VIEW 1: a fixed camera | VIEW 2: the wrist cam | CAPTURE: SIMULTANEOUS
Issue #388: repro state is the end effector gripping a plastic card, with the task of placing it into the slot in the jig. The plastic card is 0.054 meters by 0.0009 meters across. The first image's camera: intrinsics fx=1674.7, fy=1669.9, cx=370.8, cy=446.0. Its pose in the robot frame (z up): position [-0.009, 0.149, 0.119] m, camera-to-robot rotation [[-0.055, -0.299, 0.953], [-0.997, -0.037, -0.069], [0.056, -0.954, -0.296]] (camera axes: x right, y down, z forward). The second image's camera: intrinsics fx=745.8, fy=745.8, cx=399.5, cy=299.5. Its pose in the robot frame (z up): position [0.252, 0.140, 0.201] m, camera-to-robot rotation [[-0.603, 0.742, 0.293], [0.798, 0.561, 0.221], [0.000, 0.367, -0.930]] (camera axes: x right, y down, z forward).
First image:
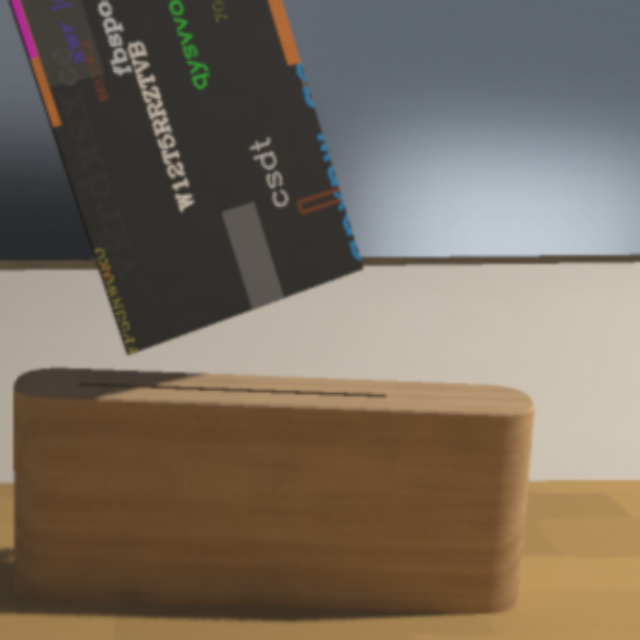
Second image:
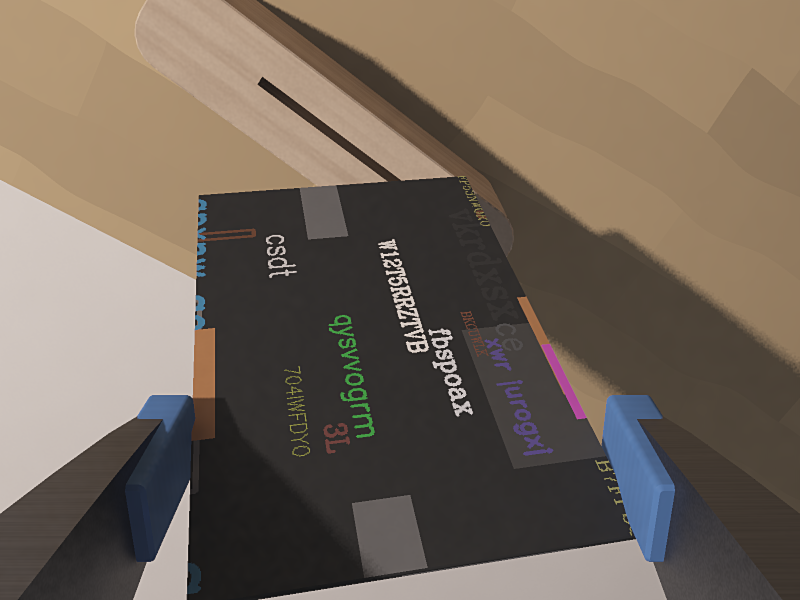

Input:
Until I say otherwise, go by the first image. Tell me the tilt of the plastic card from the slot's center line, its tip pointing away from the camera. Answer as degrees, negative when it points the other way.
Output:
-8
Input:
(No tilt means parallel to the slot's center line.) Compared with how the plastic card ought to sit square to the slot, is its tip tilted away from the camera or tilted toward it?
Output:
Toward it
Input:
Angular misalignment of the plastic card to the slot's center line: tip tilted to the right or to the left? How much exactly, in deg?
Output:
20 deg right
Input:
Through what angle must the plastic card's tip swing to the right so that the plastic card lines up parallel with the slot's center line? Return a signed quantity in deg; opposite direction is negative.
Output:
-20
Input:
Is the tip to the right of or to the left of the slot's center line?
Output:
right
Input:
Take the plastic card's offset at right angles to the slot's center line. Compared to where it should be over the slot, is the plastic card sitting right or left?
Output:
right
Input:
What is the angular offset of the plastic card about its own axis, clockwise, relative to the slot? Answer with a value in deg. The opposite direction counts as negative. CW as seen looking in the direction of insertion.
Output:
-37
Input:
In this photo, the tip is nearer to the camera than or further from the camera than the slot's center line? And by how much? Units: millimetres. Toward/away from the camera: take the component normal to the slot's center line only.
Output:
5.6 mm further
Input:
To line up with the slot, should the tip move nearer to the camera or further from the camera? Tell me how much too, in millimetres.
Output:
5.6 mm nearer
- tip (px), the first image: (251, 310)
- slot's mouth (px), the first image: (233, 390)
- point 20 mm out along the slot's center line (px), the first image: (237, 280)
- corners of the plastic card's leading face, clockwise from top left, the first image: (133, 353), (355, 272), (358, 271), (136, 352)
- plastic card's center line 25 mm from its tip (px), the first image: (208, 176)
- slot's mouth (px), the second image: (366, 159)
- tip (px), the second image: (336, 186)
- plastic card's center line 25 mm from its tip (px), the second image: (353, 259)
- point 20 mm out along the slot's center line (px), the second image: (361, 179)
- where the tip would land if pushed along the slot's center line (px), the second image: (340, 172)
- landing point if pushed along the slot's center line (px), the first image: (248, 382)
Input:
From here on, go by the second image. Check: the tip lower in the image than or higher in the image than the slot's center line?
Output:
lower
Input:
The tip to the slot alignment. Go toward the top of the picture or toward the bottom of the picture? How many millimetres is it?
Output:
2.9 mm up
